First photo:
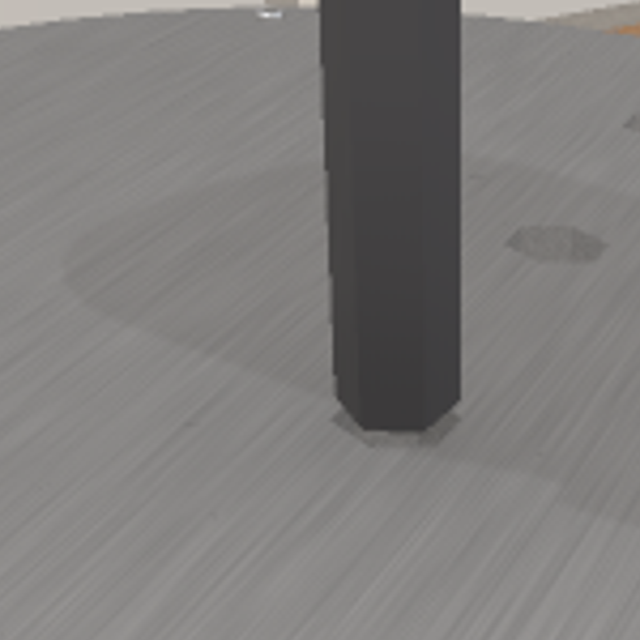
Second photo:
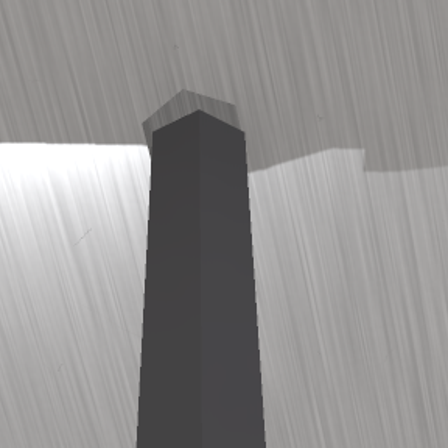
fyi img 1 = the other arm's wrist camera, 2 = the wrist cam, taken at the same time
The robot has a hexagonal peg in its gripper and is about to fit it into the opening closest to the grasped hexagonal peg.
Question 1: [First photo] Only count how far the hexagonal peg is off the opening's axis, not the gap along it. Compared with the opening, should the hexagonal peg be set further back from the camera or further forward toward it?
Further back
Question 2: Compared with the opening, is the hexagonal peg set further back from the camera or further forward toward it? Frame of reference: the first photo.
Further forward
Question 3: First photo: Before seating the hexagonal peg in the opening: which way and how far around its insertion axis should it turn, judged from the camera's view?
counterclockwise 13°
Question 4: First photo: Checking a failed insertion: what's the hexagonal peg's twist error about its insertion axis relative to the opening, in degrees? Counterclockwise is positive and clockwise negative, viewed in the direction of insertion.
-13°
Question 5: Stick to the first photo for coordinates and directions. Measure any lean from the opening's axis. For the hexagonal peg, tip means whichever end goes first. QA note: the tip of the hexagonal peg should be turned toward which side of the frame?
Left
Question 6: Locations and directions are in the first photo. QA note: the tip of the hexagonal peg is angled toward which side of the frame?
Right
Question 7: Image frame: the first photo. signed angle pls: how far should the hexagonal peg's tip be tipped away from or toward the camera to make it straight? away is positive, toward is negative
-8°
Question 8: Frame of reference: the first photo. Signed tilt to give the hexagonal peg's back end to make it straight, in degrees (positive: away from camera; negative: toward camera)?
+8°
